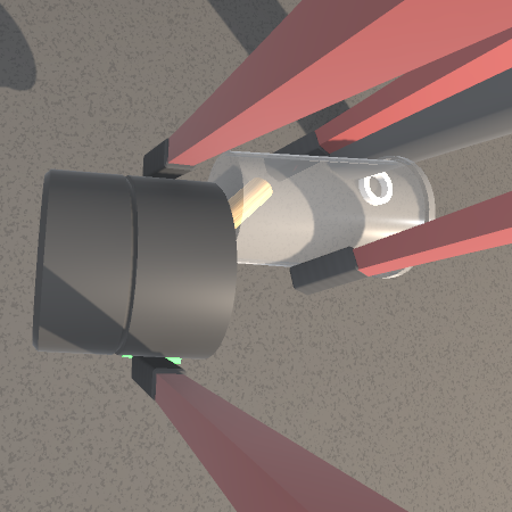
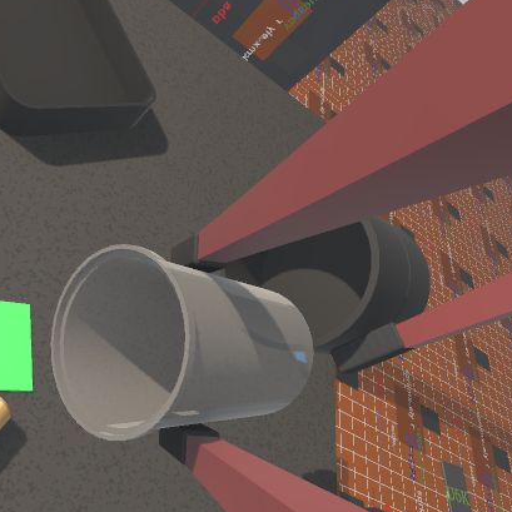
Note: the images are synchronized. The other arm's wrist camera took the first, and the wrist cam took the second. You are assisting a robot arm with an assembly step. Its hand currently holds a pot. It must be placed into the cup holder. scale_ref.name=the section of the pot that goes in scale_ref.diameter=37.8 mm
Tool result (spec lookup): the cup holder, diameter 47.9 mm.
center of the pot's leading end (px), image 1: (221,206)
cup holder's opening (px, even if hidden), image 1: (201,268)
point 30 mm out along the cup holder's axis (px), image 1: (296,275)
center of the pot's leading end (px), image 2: (251,350)
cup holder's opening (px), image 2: (290,267)
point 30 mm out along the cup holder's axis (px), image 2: (236,250)
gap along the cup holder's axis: 11.6 mm
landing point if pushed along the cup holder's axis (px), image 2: (271,352)
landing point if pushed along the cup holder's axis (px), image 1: (187,203)

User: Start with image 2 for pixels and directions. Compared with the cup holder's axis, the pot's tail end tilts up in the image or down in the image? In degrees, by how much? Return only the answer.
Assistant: 0°

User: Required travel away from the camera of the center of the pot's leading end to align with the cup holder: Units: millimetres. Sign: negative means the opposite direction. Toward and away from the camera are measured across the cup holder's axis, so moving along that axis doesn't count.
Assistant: -0.5

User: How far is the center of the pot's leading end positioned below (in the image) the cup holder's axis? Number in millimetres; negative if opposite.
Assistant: 27.3

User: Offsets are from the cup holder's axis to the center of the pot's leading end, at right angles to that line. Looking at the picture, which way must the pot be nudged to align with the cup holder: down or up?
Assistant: Up

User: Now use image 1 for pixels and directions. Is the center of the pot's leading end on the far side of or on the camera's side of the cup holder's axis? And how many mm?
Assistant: 18.2 mm to the far side

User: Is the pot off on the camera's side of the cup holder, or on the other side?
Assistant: the other side
